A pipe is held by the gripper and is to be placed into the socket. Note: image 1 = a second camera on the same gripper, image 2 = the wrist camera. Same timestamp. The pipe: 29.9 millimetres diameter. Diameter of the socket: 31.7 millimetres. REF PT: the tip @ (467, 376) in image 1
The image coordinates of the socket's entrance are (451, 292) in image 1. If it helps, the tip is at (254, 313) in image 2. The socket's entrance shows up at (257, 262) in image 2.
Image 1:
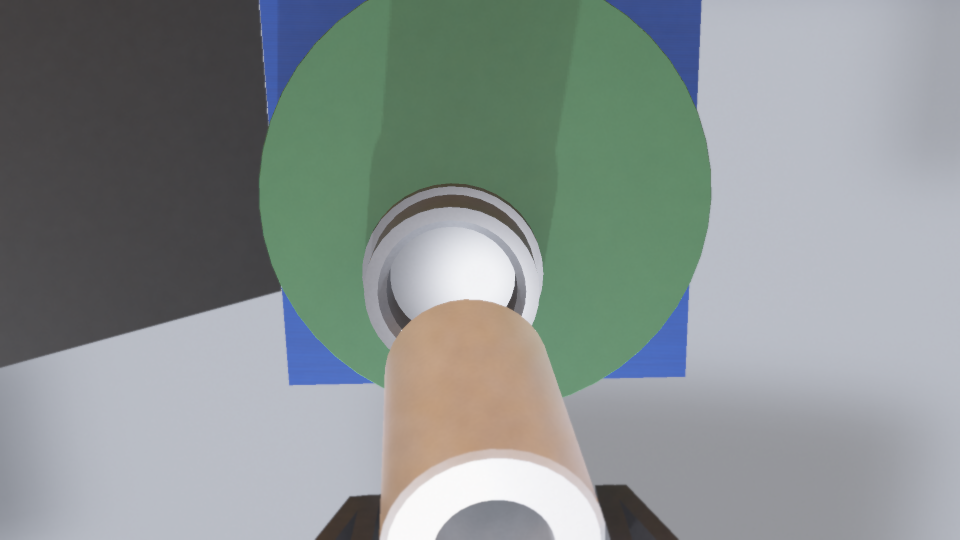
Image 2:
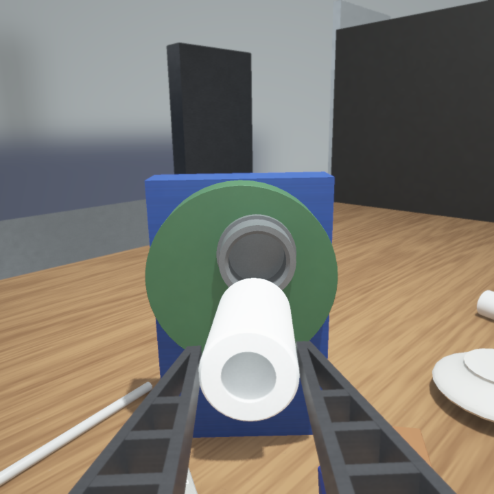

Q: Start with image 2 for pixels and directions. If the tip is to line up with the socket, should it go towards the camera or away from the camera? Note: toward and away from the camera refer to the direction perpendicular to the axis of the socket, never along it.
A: Towards
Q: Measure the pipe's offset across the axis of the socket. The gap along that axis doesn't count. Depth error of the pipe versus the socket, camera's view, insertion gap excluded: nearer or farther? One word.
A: farther
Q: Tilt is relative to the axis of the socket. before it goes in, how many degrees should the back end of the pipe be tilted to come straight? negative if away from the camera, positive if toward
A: -4°
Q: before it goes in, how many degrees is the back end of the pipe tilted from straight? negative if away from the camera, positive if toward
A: +4°
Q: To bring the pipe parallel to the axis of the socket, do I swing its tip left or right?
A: Left
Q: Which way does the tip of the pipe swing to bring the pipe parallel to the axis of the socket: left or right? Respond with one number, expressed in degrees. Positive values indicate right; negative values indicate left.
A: -3
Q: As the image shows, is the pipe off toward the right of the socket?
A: No
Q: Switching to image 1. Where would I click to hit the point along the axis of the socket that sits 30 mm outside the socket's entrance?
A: (449, 335)
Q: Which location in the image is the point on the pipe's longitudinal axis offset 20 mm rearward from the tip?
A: (475, 430)
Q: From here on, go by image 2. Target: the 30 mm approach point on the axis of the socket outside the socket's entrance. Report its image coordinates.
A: (260, 282)
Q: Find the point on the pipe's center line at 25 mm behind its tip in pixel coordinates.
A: (251, 338)
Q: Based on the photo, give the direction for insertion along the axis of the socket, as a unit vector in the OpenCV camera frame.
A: [-0.01, -0.27, 0.96]
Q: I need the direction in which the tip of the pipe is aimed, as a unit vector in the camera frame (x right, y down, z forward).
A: [0.05, -0.21, 0.98]
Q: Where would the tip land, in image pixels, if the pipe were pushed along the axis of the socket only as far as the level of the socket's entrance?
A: (250, 267)
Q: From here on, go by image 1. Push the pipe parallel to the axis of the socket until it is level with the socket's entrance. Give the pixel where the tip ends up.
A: (467, 282)
